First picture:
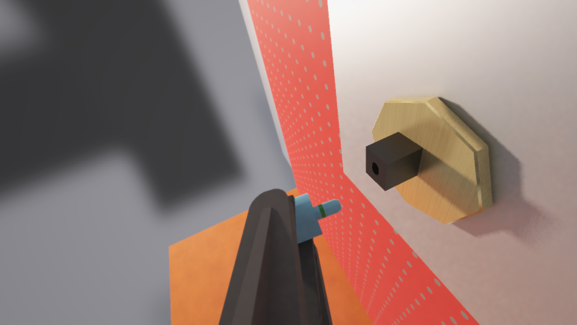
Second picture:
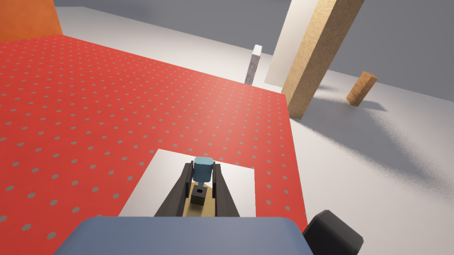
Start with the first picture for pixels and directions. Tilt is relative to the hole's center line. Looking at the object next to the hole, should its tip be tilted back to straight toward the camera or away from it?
Its tip should be tilted back away from the camera.

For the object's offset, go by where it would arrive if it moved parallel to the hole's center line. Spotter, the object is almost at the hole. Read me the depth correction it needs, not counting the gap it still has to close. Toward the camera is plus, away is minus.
-5.0 mm

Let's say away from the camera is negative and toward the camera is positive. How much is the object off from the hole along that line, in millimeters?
+5.0 mm

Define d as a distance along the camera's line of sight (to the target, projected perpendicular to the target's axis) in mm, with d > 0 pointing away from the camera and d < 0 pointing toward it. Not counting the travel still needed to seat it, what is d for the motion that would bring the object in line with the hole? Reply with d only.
5.0

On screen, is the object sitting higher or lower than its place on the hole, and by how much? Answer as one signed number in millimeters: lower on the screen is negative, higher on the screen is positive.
-6.0 mm

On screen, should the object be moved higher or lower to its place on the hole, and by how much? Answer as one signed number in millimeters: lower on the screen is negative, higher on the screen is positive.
+6.0 mm

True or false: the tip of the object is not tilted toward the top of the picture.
True

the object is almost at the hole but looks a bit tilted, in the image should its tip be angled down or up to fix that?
its tip should be angled up.

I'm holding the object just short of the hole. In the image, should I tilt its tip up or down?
Up
